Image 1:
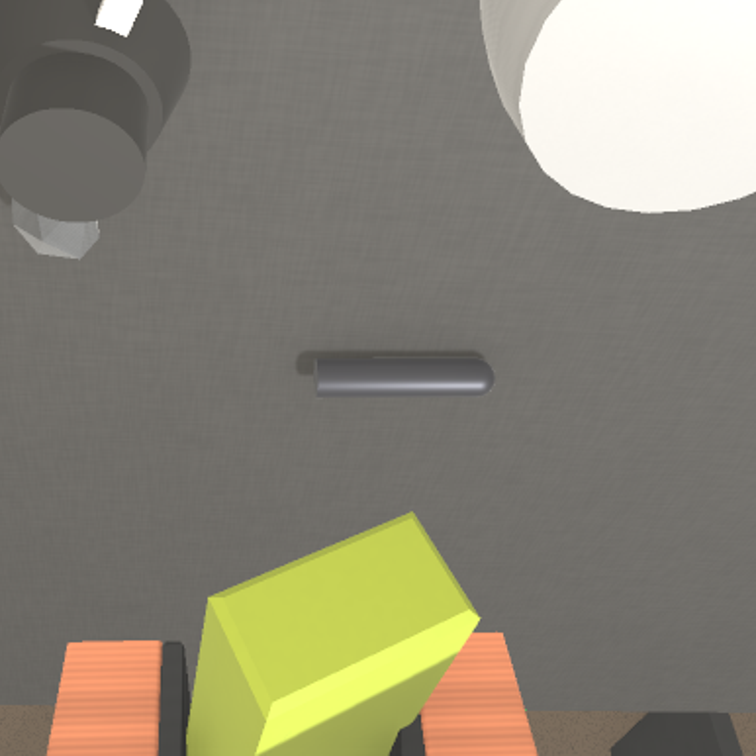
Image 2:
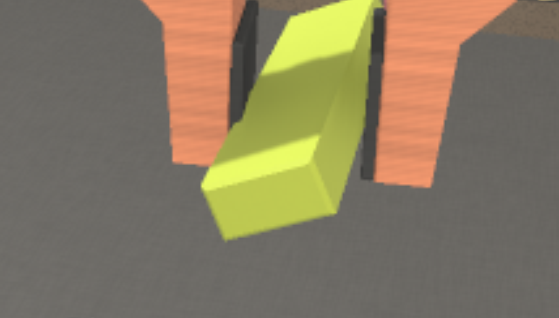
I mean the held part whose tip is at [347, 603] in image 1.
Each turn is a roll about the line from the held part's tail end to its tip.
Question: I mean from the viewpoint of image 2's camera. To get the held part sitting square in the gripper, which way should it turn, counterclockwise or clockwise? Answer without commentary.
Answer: Clockwise

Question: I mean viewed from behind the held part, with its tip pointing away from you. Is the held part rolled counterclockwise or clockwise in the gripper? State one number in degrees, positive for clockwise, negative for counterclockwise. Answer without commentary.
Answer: 24.5

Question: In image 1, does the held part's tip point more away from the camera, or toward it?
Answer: Toward

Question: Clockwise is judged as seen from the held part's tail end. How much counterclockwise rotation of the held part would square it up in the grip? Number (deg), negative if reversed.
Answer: 24.5
